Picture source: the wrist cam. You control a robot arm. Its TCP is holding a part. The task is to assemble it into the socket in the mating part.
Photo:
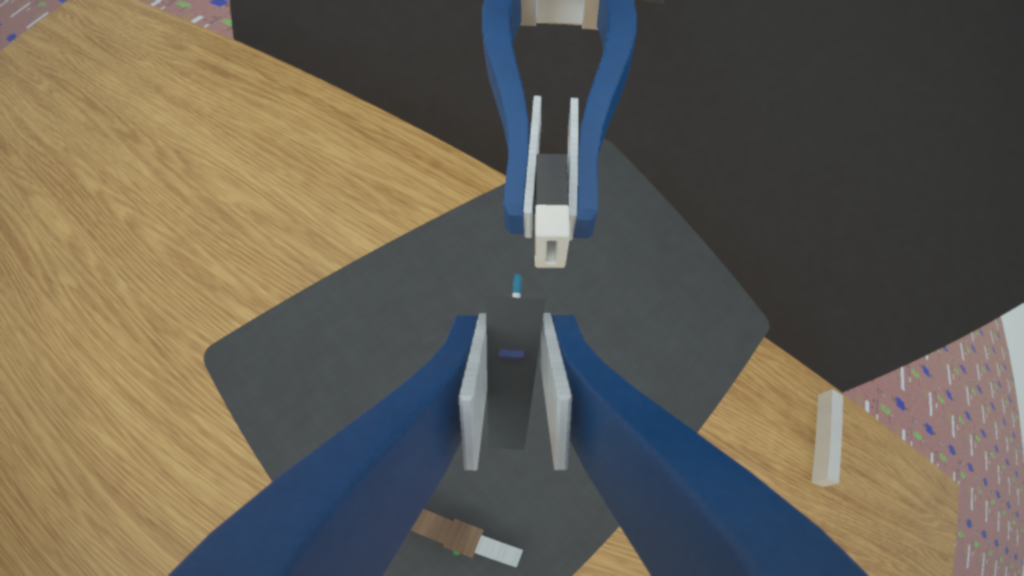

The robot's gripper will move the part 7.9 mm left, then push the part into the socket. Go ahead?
No. That move goes the wrong way. Tilt the part's back end 2 degrees right and 5 degrees towards the camera, pivoting on its leading end. Move the part 7.9 mm right. Then guide it straight in.
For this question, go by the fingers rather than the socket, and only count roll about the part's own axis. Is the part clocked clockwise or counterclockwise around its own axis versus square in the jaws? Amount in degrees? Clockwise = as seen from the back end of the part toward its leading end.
0 degrees
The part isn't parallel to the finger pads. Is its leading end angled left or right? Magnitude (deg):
right, 4 degrees
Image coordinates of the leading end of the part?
(517, 281)
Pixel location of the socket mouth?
(551, 253)
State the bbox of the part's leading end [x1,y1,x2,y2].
[514, 274, 521, 286]
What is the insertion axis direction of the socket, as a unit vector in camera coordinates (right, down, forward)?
[0.03, -0.92, 0.39]
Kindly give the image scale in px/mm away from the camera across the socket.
1.9
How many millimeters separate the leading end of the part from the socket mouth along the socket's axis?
7.6 mm
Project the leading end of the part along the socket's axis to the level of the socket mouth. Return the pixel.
(518, 252)
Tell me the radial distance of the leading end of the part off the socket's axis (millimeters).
7.9 mm
